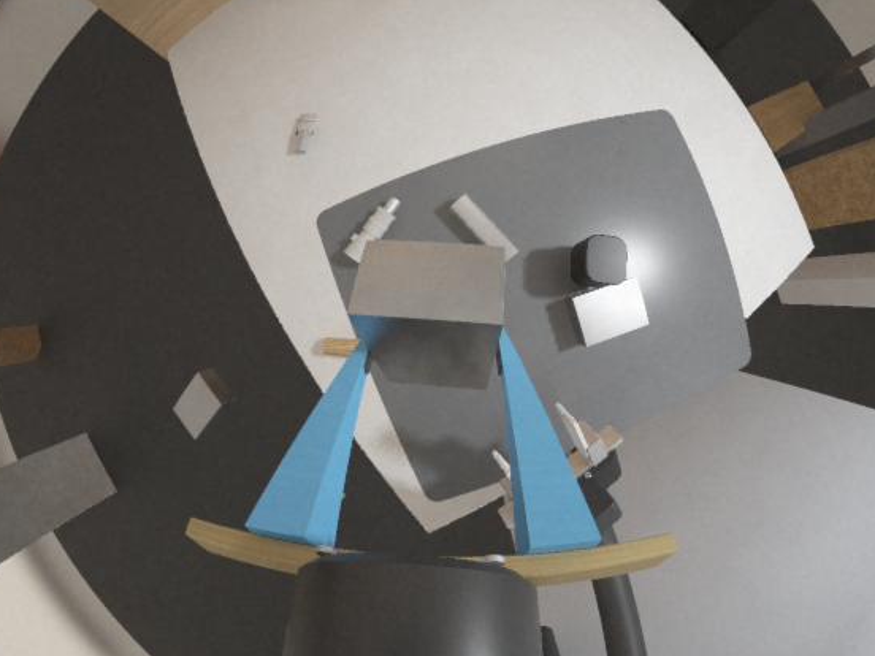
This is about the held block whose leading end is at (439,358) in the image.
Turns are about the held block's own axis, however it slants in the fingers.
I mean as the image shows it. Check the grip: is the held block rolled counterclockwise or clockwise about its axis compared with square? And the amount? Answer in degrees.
clockwise, 5°
